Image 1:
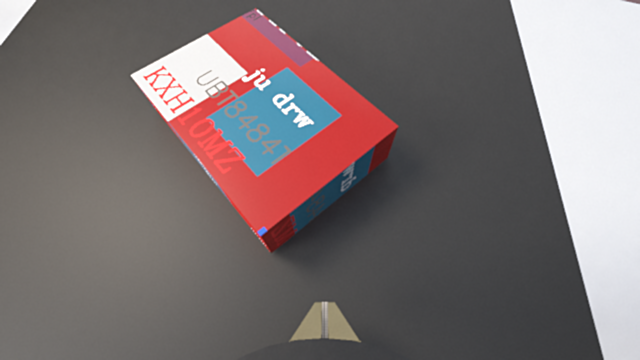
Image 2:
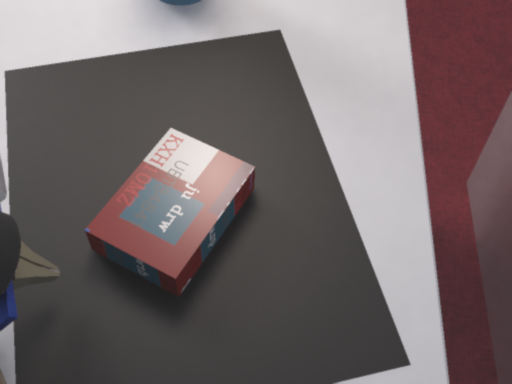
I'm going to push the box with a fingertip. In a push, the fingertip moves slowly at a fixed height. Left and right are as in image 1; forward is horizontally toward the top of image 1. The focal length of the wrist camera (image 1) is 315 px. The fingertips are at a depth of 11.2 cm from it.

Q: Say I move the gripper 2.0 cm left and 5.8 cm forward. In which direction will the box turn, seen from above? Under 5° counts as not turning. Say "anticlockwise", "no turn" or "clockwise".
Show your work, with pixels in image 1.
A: The push goes from (324, 310) to (278, 167).
In image 1, it goes mostly up.
The center of mass is at (262, 117). Projected to the push's height, it's at (260, 109).
The push's line passes through the center of mass.
Pushing up, through the center of mass, slides it with almost no turn.
Answer: no turn
